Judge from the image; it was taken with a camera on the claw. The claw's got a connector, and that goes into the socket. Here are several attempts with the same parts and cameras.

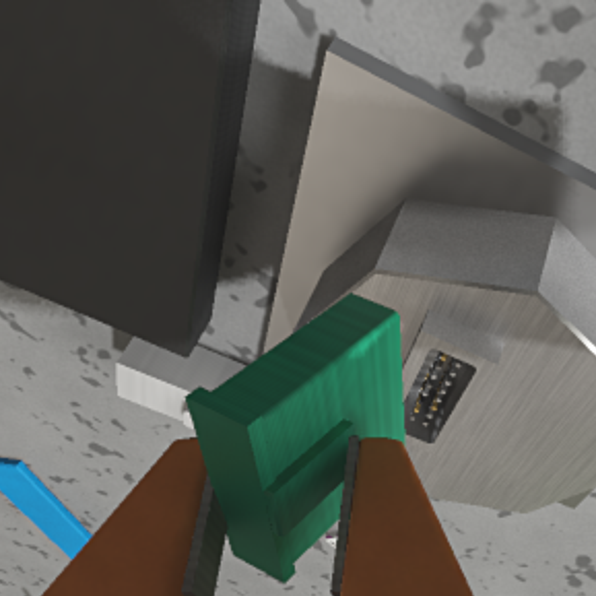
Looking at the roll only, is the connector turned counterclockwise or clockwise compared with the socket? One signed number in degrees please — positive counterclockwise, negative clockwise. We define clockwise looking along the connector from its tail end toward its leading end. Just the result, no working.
23
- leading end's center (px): (380, 378)
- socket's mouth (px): (431, 400)
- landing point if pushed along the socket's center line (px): (416, 287)
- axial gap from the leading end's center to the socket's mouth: 18 mm

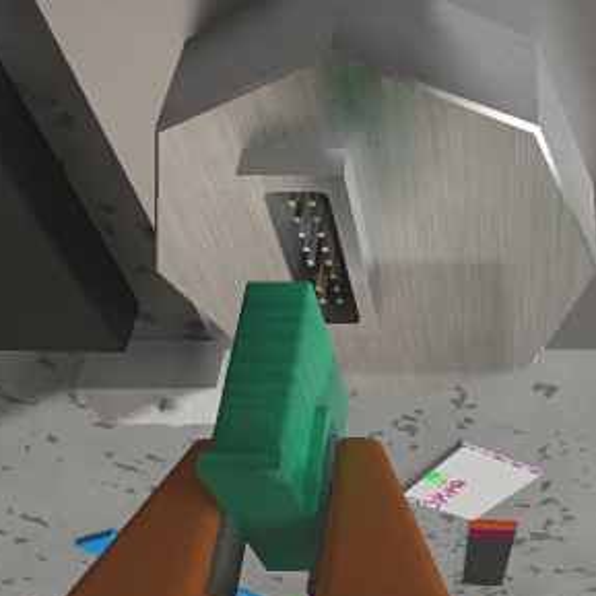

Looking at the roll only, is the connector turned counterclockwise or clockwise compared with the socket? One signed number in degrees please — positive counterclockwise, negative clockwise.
0
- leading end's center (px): (302, 345)
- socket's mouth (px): (316, 264)
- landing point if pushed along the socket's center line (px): (316, 264)
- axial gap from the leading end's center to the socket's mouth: 14 mm

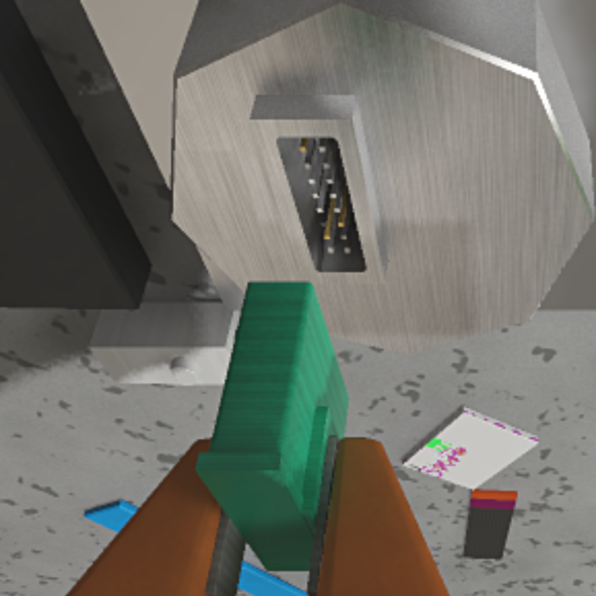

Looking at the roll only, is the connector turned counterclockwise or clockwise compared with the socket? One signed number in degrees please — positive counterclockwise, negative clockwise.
0
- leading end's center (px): (303, 345)
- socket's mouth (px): (325, 211)
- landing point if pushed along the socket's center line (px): (326, 211)
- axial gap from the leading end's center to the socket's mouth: 24 mm

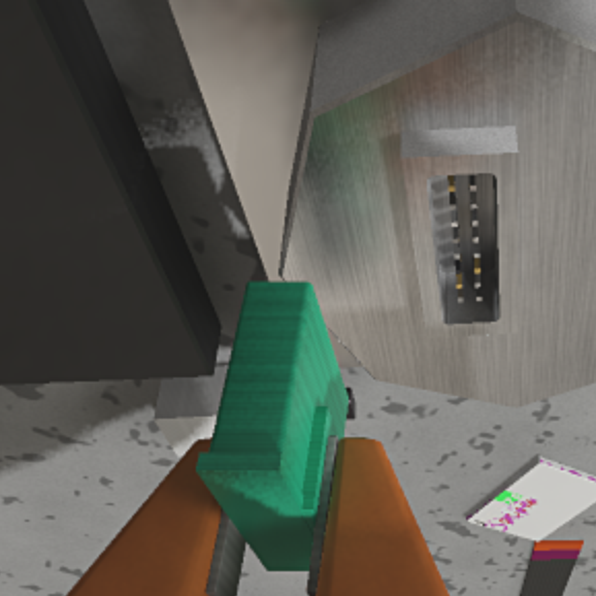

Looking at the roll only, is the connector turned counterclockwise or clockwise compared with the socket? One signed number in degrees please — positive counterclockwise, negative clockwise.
0
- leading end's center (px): (302, 345)
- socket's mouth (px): (466, 256)
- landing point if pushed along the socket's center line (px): (306, 300)
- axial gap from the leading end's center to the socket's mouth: 8 mm
